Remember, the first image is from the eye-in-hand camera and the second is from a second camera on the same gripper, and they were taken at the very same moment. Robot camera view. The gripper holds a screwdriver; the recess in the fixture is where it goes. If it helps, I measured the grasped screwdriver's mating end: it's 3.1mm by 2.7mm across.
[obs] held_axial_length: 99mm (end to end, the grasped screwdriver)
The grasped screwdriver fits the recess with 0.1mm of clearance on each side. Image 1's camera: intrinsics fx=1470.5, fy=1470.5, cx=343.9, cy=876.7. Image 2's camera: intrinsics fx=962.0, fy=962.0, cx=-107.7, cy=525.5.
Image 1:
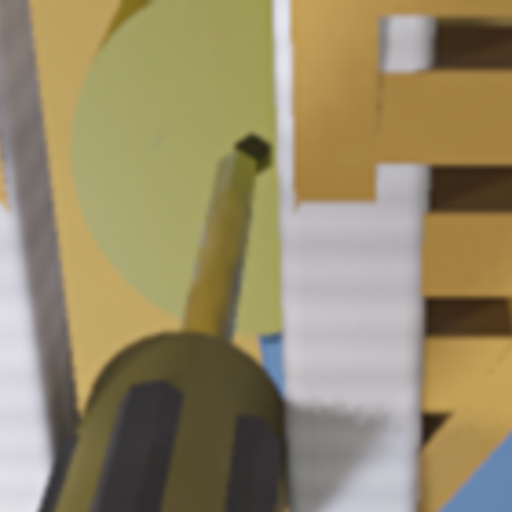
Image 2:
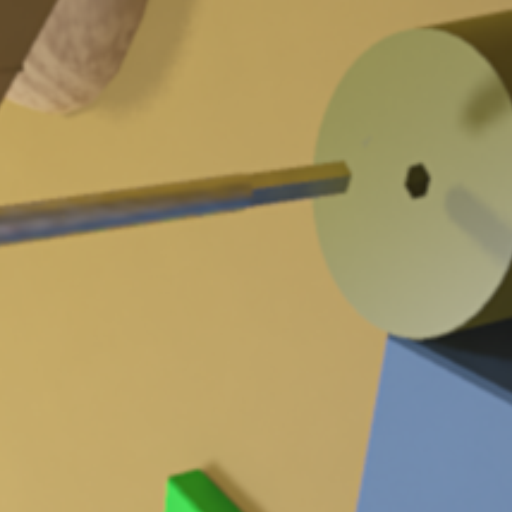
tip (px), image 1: [237, 170]
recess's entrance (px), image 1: [253, 154]
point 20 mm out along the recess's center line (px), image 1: [229, 265]
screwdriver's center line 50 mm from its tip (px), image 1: [180, 474]
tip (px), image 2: [341, 178]
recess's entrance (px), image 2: [417, 181]
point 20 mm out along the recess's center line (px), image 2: [211, 227]
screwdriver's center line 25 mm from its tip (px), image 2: [79, 215]
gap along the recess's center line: 7.7 mm
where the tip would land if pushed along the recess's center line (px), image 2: [418, 160]
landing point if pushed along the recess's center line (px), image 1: [246, 132]
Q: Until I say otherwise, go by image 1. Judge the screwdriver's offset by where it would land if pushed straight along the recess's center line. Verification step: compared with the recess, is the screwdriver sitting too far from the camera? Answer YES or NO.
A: NO
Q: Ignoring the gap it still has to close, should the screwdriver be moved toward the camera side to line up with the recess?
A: No
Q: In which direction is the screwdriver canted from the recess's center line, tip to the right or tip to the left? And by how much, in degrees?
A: left, 1°
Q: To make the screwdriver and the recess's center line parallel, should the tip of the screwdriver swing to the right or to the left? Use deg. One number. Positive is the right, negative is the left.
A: 1
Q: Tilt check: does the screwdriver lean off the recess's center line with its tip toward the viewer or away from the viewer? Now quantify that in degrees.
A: away, 6°
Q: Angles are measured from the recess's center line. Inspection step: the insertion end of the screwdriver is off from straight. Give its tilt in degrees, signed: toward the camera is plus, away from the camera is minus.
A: -6°
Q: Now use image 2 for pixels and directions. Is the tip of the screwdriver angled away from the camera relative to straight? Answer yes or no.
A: yes
